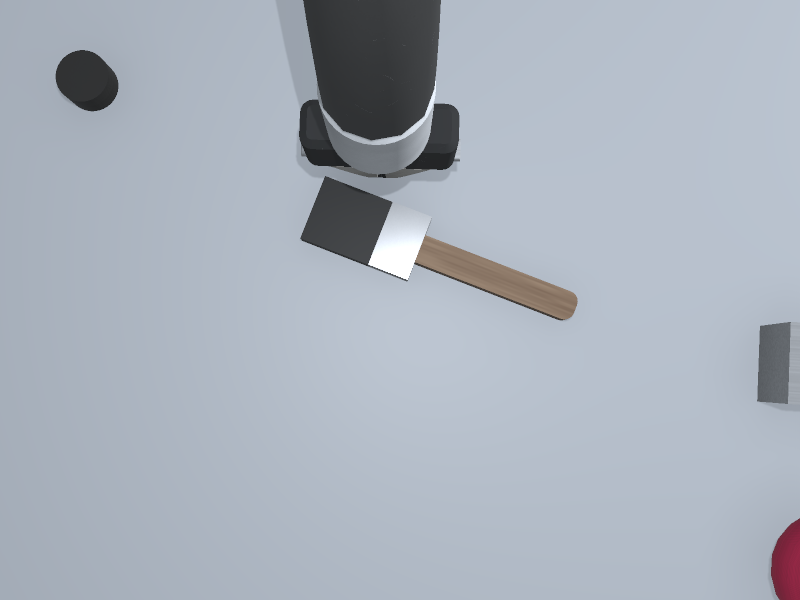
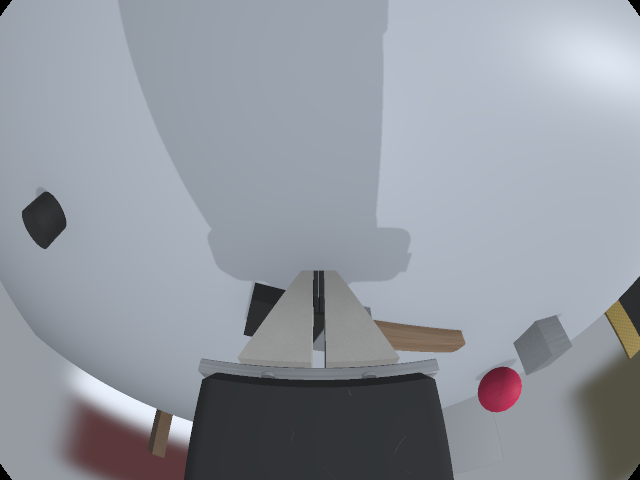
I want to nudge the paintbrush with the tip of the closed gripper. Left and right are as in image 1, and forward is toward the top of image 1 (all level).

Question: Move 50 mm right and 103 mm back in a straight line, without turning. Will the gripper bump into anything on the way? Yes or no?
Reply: Yes
